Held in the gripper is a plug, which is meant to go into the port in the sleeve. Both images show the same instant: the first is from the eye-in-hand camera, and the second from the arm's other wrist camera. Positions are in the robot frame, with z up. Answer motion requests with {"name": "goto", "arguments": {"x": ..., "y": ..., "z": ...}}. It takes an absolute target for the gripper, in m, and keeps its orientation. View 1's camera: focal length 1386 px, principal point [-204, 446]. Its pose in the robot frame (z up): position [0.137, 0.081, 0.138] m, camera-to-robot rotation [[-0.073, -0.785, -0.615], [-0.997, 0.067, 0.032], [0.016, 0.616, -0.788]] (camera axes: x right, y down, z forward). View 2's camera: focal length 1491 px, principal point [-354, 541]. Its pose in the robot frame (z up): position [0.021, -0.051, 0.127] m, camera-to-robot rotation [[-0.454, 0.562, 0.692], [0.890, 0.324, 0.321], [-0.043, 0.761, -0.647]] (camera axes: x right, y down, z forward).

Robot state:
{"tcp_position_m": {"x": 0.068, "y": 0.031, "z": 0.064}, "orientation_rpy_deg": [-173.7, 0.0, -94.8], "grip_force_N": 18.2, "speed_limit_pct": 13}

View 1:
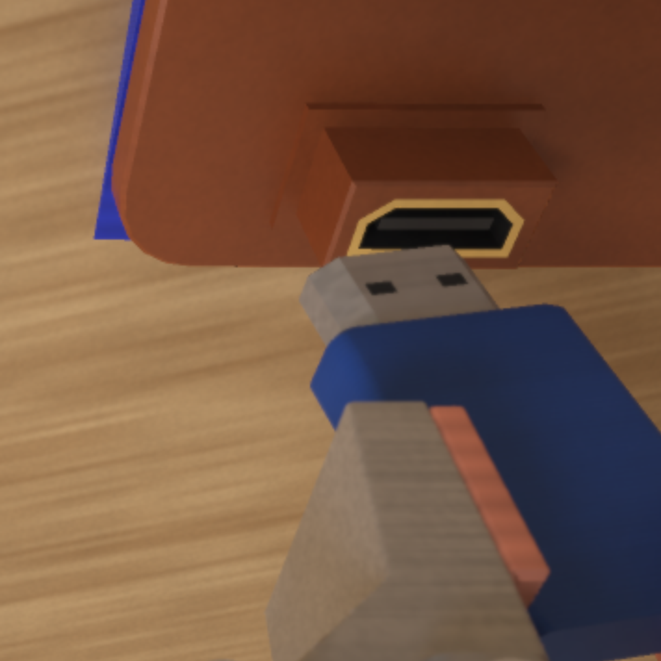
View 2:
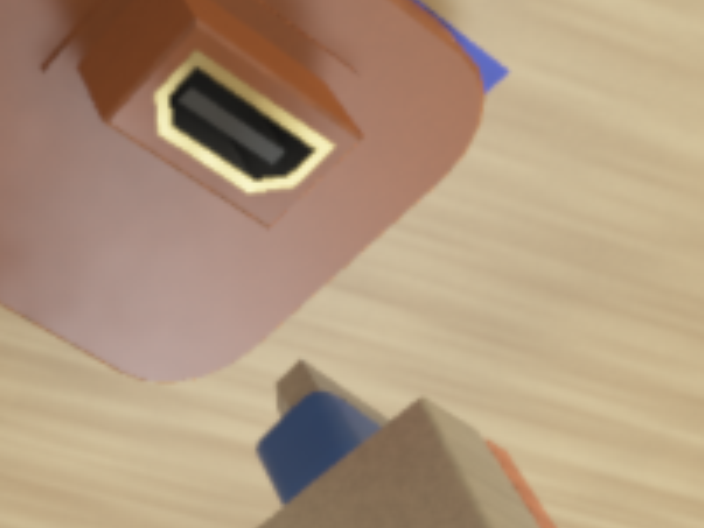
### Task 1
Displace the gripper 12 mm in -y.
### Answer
{"name": "goto", "arguments": {"x": 0.068, "y": 0.019, "z": 0.064}}
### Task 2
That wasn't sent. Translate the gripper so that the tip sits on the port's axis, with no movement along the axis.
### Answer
{"name": "goto", "arguments": {"x": 0.058, "y": 0.017, "z": 0.063}}
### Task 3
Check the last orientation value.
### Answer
[-173.7, 0.0, -94.8]
